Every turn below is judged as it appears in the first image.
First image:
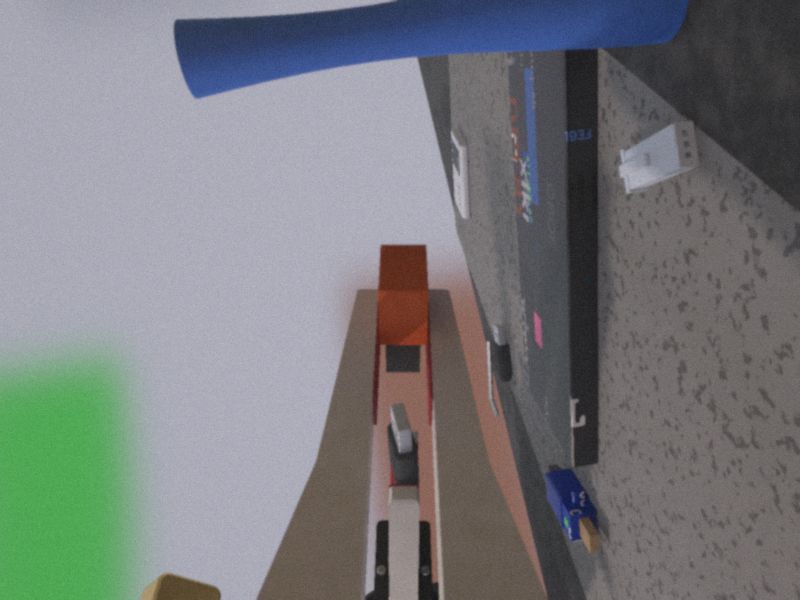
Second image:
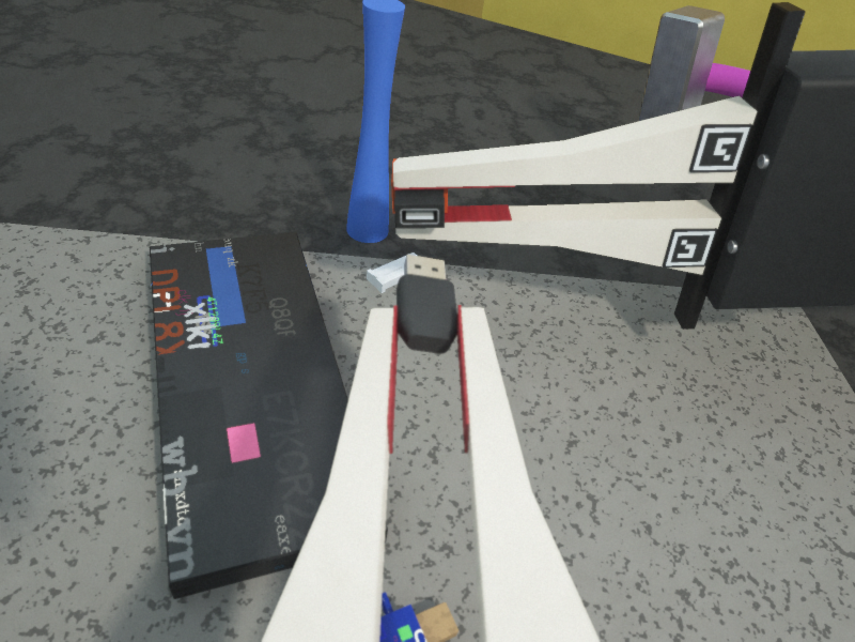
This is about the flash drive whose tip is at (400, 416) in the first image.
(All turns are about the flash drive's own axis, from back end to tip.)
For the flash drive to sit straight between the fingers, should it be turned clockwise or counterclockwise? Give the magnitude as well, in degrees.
Clockwise, 14°
